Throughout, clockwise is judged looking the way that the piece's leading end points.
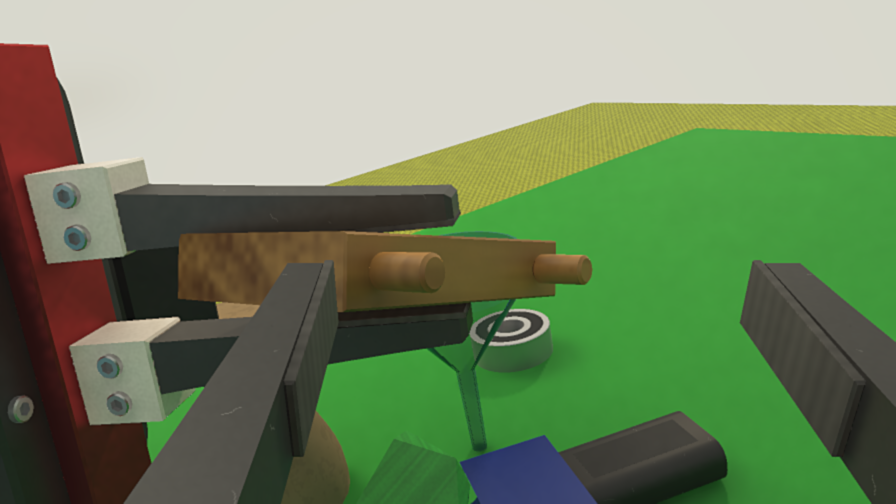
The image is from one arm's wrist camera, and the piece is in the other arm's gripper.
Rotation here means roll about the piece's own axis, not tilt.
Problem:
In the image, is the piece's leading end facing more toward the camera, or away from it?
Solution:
Toward

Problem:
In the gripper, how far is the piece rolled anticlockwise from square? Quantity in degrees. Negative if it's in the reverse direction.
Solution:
+15.8

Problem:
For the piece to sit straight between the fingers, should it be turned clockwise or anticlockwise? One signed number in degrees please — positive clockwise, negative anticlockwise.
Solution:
+15.8
